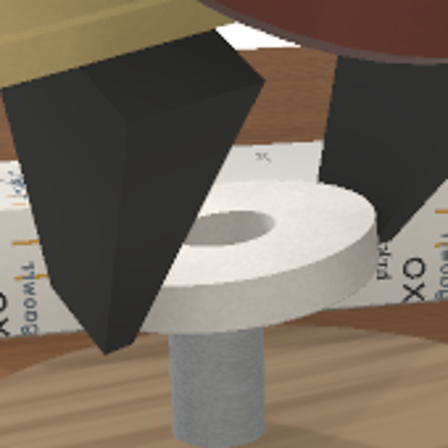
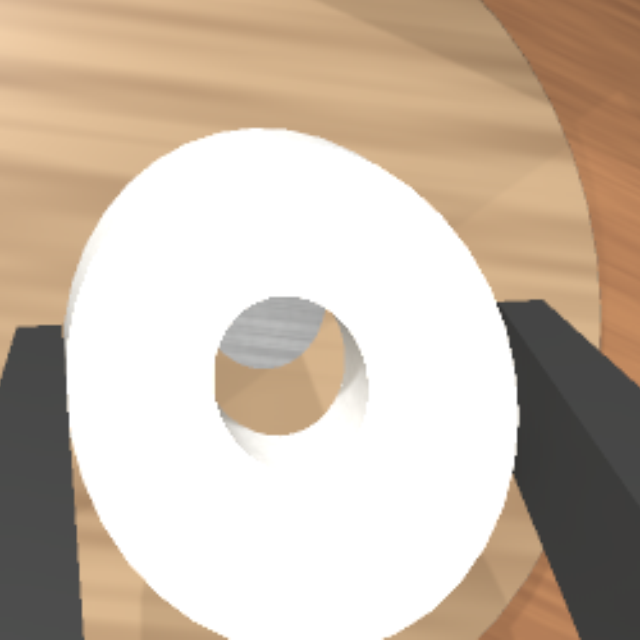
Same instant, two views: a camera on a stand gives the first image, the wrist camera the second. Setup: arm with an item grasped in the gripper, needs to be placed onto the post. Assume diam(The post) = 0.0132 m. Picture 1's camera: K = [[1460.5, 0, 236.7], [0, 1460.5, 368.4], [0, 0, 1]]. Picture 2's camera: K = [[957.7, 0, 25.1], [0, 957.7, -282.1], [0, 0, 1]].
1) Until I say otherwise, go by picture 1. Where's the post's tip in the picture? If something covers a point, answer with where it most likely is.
(214, 285)
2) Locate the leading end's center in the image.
(230, 274)
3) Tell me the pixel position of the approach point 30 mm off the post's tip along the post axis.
(207, 64)
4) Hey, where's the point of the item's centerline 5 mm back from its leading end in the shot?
(225, 239)
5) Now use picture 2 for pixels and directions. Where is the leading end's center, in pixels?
(272, 352)
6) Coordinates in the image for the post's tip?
(262, 293)
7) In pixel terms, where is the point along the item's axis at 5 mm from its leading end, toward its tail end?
(286, 374)
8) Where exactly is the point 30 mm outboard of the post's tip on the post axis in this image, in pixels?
(417, 437)
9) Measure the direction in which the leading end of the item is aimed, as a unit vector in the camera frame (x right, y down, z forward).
[0.00, 0.24, 0.97]
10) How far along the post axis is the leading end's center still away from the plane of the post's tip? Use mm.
2.5 mm
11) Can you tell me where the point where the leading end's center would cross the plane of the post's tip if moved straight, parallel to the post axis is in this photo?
(262, 342)
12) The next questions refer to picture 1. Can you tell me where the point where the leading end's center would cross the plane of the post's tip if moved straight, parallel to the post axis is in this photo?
(231, 293)
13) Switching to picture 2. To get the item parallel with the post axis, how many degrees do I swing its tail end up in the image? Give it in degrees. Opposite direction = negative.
0
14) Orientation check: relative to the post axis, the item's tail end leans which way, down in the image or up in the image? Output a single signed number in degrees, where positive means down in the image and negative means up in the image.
0
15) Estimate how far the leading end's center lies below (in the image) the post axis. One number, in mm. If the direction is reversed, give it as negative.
+4.3
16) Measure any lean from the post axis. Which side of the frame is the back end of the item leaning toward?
Left
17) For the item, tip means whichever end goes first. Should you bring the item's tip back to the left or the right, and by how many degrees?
The left, 7°
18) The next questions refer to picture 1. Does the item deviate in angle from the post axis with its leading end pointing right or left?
right
